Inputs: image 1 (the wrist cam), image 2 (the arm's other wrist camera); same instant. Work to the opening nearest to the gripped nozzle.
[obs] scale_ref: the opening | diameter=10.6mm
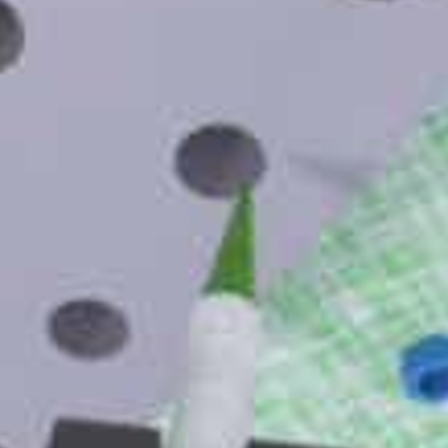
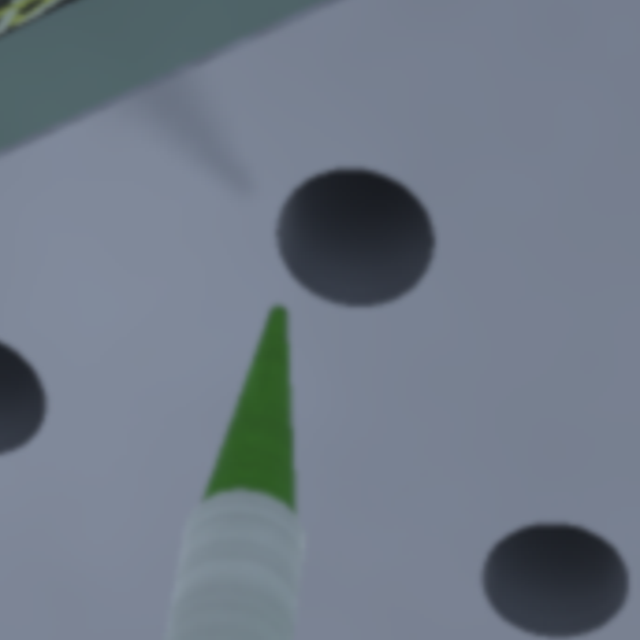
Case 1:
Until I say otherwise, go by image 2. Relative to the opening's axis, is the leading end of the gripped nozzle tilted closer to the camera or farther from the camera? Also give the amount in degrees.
closer, 2.4°
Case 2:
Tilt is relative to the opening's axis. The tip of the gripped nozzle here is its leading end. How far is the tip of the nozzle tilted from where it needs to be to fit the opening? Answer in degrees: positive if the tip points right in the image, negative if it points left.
-4.4°
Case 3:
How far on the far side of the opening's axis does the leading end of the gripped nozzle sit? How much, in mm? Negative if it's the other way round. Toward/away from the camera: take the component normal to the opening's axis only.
1.7
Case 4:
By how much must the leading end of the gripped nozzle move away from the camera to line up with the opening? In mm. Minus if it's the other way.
-1.7
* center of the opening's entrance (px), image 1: (220, 162)
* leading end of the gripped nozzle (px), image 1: (246, 187)
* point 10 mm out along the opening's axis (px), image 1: (218, 216)
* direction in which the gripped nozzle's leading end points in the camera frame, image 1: [0.12, -0.69, 0.72]
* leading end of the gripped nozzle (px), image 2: (278, 312)
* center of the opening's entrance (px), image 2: (355, 238)
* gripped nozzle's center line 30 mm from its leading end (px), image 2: (231, 623)
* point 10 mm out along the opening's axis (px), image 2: (334, 318)
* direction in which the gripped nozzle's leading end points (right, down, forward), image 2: [0.12, -0.69, 0.72]
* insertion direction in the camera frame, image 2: [0.18, -0.64, 0.75]
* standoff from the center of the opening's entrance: 8.3 mm
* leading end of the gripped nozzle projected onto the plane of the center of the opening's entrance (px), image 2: (297, 247)
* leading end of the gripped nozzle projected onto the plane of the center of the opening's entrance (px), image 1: (246, 143)
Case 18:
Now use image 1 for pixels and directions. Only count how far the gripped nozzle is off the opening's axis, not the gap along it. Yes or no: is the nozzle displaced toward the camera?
Yes
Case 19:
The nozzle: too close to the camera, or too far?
Too close
